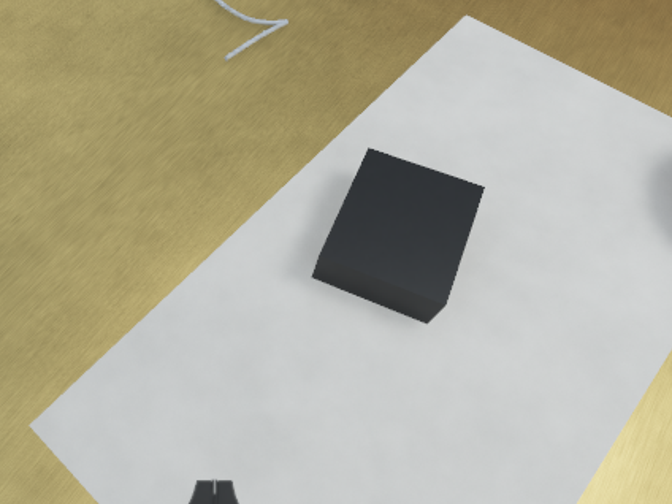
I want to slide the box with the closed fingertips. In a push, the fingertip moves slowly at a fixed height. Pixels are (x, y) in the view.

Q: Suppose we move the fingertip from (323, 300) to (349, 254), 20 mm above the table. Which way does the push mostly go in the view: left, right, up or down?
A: up

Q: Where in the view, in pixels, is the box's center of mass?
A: (396, 232)

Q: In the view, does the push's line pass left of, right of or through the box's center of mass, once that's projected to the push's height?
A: Left of it

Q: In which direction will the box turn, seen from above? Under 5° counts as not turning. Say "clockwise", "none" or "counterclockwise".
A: clockwise
